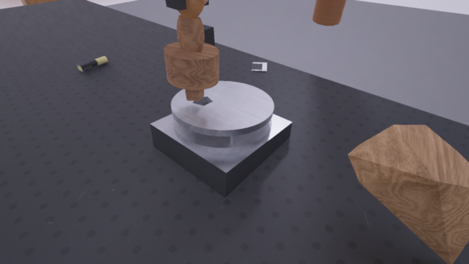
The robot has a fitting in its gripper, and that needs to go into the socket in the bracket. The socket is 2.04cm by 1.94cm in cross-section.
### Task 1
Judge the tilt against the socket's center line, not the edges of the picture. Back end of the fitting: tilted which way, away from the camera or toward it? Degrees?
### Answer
Toward the camera, 4°
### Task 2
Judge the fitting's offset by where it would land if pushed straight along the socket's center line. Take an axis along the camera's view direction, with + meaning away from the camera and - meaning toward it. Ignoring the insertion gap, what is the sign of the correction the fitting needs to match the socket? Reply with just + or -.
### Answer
+
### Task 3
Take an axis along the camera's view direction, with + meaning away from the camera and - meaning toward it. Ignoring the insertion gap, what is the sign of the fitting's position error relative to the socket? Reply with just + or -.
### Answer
-
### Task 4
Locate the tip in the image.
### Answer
(194, 96)
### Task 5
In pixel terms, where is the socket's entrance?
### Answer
(202, 100)
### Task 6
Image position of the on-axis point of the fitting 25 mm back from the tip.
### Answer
(192, 72)
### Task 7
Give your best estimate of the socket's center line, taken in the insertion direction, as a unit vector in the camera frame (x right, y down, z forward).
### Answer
[-0.03, 0.82, 0.57]
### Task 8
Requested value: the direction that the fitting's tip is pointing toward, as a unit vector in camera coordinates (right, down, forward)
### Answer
[-0.05, 0.78, 0.62]
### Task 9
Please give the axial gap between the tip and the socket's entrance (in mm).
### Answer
8
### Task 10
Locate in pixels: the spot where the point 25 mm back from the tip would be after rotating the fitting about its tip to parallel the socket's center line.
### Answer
(192, 72)
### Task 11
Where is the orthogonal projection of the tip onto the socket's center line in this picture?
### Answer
(202, 93)
